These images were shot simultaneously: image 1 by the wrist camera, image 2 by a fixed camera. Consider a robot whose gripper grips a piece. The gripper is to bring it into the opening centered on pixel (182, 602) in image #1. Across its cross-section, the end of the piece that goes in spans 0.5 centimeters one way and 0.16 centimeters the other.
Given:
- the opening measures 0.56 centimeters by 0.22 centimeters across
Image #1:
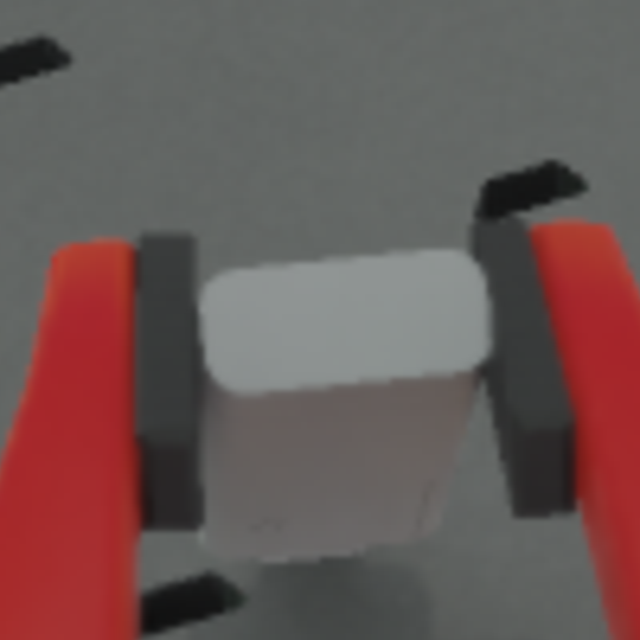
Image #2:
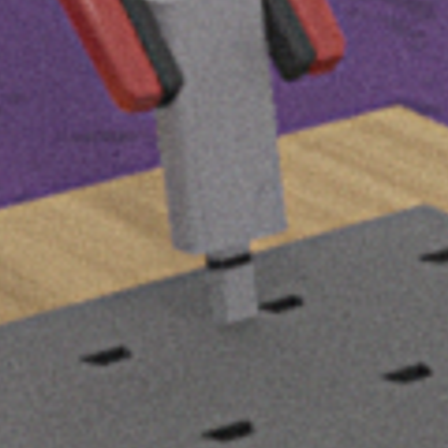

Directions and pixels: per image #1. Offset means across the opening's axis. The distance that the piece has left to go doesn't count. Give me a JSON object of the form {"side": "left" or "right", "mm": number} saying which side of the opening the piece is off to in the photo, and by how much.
{"side": "right", "mm": 6.5}
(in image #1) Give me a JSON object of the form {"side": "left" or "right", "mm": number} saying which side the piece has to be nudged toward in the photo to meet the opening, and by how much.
{"side": "left", "mm": 6.5}
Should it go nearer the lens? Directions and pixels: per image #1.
Yes
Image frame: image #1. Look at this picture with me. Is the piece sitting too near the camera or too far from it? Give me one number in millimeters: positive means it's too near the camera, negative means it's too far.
-1.2 mm
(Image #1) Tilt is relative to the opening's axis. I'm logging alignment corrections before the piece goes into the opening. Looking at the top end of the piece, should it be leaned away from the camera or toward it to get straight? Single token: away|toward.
away
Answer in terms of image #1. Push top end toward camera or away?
away
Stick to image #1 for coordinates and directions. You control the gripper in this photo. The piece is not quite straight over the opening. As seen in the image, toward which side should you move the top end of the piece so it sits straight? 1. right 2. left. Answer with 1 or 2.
2
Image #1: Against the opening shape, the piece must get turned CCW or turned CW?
CCW
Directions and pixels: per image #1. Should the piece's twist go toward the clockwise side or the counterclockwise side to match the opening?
counterclockwise
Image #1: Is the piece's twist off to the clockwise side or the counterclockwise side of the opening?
clockwise
